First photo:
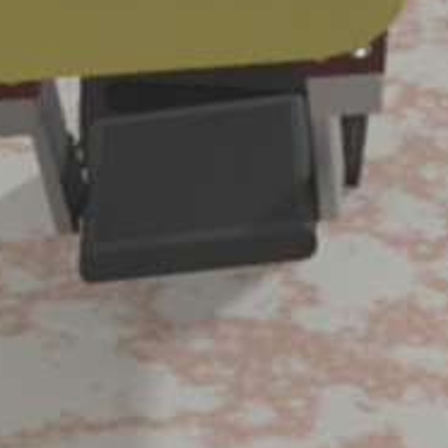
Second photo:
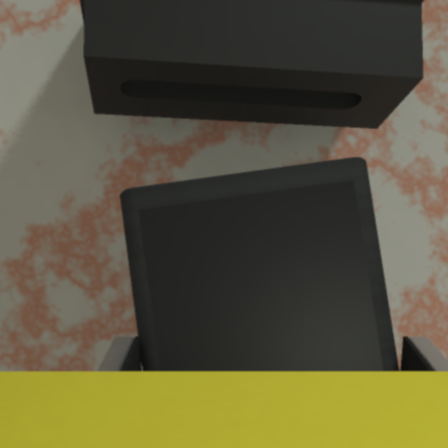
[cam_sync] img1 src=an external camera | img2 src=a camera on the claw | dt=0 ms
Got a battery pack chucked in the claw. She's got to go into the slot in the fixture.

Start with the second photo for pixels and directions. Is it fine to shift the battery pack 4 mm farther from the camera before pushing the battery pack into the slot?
No. Swing the battery pack's rear end 8° left, pivoting on its leading end. Roll it 8° clockwise, as seen from its rear end. Then make that move, and push it straight in.
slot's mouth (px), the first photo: [209, 102]
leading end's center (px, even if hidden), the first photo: [196, 120]
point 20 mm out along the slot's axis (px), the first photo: [198, 137]
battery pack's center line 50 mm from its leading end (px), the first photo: [196, 216]
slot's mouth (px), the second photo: [243, 95]
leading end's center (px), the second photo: [242, 176]
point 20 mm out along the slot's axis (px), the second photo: [243, 183]
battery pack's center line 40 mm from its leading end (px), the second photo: [269, 363]
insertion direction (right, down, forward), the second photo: [0.00, -1.00, 0.09]
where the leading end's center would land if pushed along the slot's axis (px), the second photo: [242, 86]
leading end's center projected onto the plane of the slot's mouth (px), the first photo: [207, 85]
